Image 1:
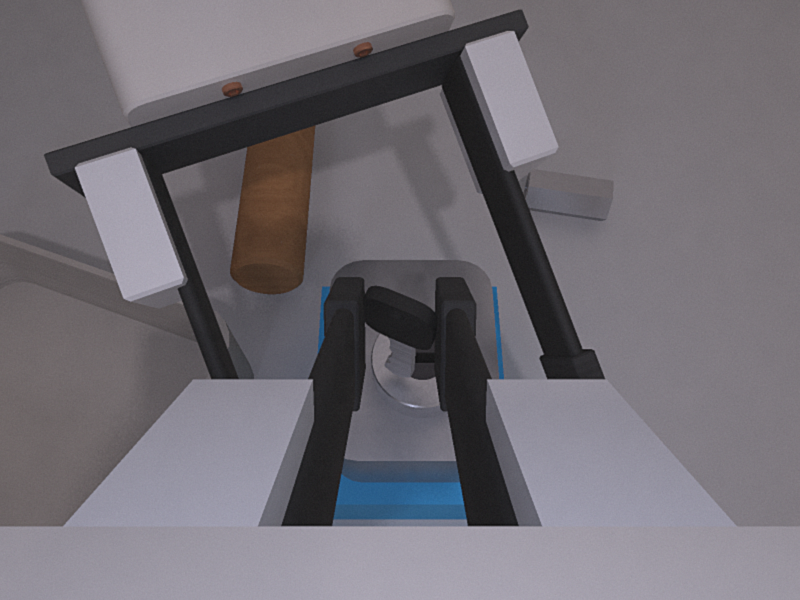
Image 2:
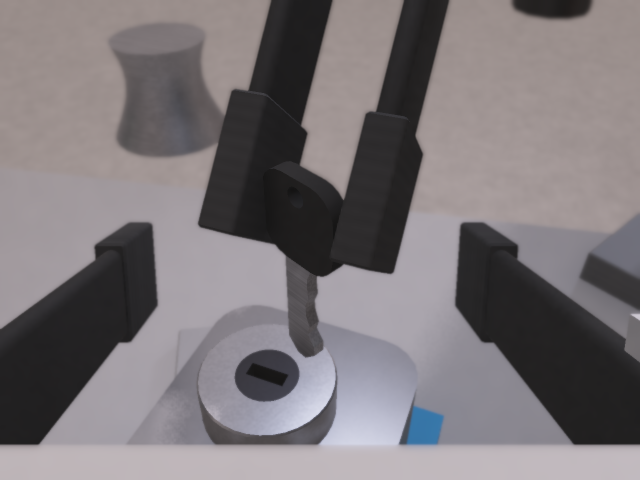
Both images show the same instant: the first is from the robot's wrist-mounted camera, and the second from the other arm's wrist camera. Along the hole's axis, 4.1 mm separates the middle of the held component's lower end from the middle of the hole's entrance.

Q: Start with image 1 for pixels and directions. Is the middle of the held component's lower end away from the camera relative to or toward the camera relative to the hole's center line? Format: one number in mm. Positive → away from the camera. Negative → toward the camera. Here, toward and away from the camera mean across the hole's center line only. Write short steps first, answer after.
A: Image 1: tip at (399, 371), hole at (422, 357)
Image 2: tip at (306, 351), hole at (267, 374)
Let g be the gap along the axis, d the offset away from image 1's camera, and s the offset to the right in image 1
s ≈ -6.5 mm
In image 1 it looks -4.5 mm out along the axis: 0.38 g + 0.93 d + 0.04 s = -4.5
In image 2 it looks 4.0 mm out along the axis: 0.63 g - 0.66 d + 0.42 s = 4.0
Solving: g = 4.1 mm, d = -6.2 mm
Final answer: -6.2
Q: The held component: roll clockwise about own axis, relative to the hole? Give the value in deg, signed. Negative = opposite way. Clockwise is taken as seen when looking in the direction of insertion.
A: 25
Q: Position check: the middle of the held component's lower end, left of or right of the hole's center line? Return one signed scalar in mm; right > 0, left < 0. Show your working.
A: Tip at (399, 371), hole at (422, 357)
Gap along the axis ≈ 4.1 mm
Pushed straight in, it lands at (399, 376)
Its miss has a component of 22.1 px left
Scale that way ≈ 3.4 px/mm
Offset = 22.1 / 3.4 = 6.5 mm
Final answer: -6.5
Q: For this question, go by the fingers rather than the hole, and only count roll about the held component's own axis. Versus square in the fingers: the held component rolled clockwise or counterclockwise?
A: Clockwise
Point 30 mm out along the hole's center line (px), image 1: (426, 313)
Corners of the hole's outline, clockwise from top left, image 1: (407, 352), (436, 352), (437, 362), (407, 362)
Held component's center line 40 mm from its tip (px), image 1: (399, 309)
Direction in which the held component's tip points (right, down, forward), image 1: [0.00, 0.46, 0.89]
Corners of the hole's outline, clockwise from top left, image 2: (252, 362), (288, 374), (282, 386), (245, 374)
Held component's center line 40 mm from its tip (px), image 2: (303, 197)
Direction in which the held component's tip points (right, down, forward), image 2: [0.01, 0.79, 0.62]
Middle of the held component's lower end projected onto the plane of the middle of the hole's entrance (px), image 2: (306, 363)
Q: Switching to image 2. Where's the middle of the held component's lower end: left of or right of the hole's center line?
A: Right
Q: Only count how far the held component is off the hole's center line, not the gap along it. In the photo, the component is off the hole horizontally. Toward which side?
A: The right side
